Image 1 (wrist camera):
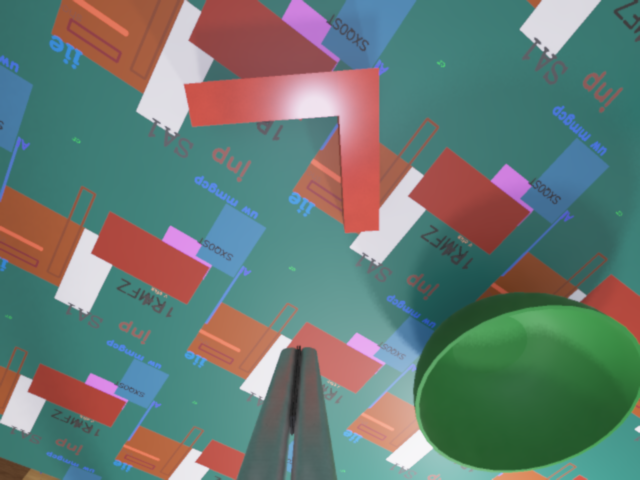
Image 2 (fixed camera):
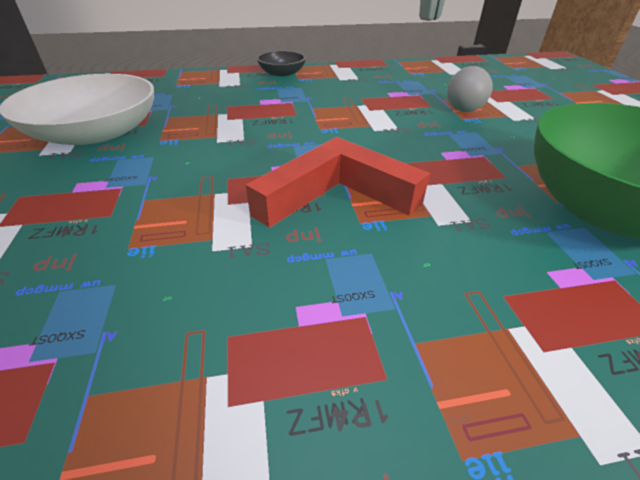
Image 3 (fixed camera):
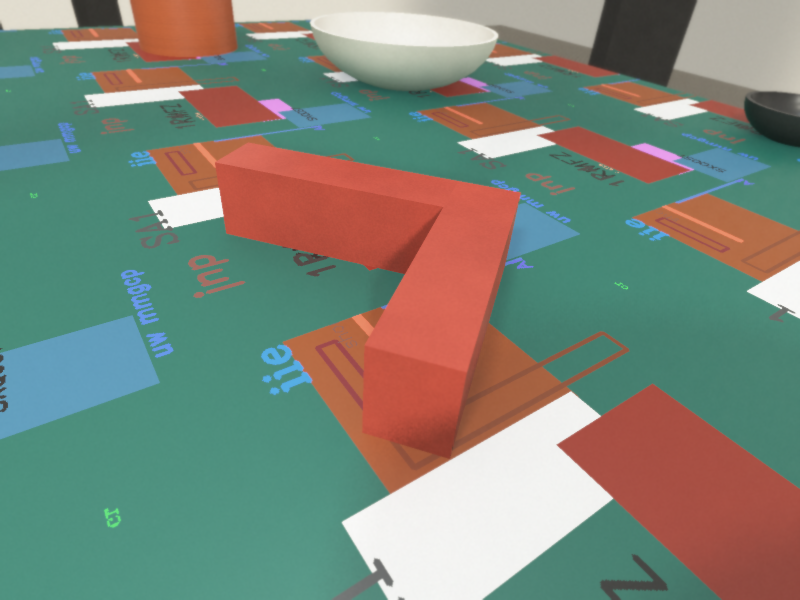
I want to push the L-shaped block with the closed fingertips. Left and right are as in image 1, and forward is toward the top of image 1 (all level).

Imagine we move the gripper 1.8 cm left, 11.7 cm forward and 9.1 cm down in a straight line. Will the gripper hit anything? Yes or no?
No
